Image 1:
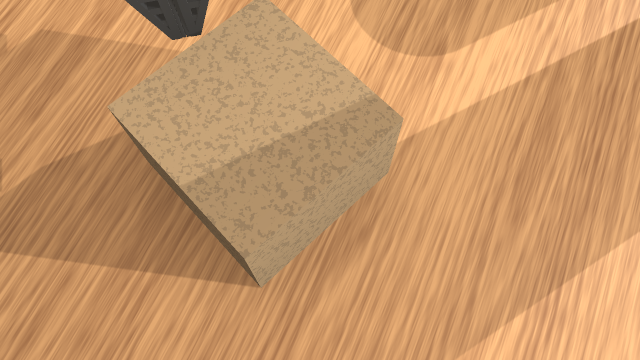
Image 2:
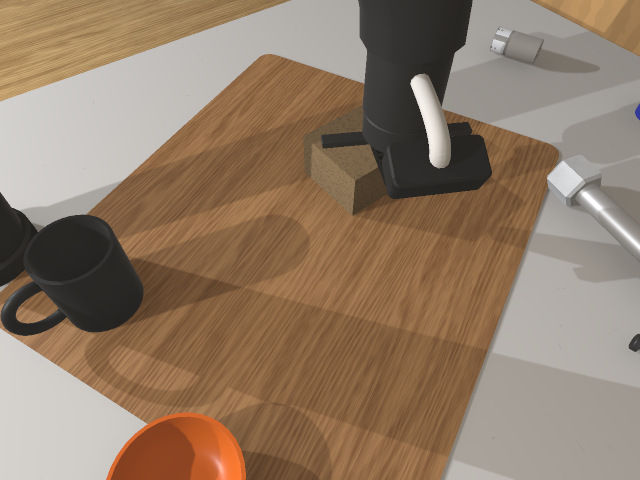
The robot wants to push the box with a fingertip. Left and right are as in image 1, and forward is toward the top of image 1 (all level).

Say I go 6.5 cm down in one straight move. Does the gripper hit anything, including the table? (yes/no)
yes
